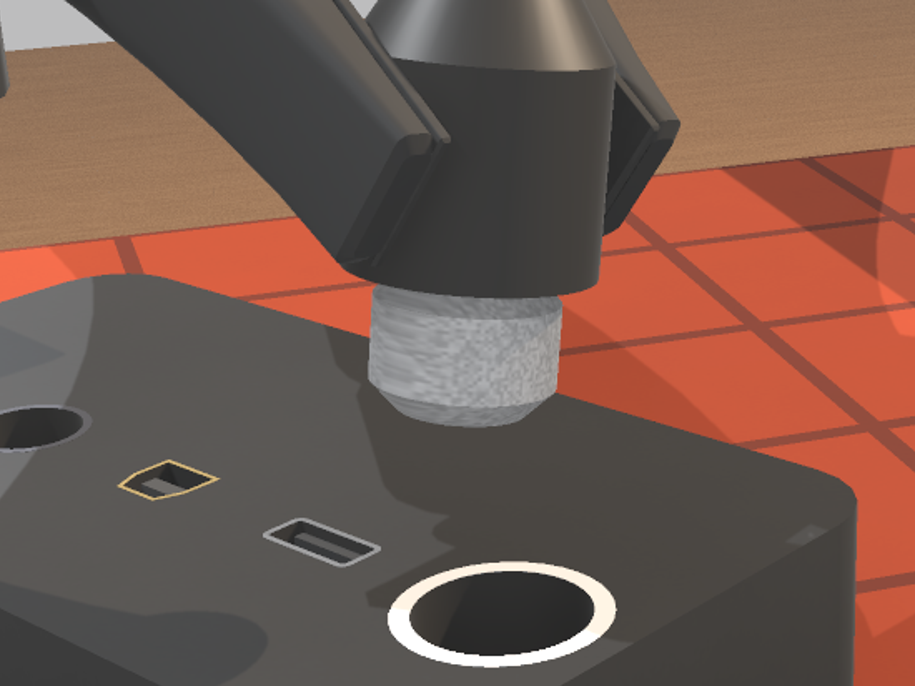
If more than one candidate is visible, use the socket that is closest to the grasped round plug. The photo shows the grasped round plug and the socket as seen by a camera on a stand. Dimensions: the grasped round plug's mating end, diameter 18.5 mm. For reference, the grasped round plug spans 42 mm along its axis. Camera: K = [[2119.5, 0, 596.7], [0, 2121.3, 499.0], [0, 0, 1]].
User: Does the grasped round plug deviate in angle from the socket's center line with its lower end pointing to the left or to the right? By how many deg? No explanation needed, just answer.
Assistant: 7° left

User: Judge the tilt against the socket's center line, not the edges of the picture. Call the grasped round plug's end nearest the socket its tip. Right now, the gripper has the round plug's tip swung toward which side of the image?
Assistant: Left

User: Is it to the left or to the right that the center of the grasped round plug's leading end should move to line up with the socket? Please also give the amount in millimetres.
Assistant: 2.9 mm right

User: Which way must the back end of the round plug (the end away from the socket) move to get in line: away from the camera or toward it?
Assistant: Toward it

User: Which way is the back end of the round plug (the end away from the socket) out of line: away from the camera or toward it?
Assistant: Away from the camera

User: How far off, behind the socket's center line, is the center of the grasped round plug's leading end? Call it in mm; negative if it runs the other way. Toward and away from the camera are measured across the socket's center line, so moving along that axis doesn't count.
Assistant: 3.5

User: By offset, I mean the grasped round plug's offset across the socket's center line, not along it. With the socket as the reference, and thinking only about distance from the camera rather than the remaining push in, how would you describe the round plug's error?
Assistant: Further from the camera than the target

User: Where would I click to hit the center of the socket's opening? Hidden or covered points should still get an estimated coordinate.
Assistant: (502,612)

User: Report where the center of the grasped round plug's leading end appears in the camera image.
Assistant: (460,408)

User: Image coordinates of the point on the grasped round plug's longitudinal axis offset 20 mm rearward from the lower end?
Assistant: (473,207)

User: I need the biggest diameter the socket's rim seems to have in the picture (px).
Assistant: 185

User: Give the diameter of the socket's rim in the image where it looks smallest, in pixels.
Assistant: 84

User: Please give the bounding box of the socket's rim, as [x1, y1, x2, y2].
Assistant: [409, 571, 594, 656]

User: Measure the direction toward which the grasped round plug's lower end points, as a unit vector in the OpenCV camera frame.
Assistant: [-0.08, 0.95, 0.30]

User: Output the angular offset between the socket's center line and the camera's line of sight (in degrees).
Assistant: 63

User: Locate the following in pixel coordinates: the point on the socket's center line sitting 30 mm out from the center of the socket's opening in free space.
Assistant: (486,332)

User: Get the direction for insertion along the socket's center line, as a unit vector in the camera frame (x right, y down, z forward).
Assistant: [0.03, 0.91, 0.41]

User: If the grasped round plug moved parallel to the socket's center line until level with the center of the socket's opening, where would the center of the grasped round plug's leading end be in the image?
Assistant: (472,598)

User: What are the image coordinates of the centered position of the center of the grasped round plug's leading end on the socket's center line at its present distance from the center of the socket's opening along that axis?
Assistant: (491,420)
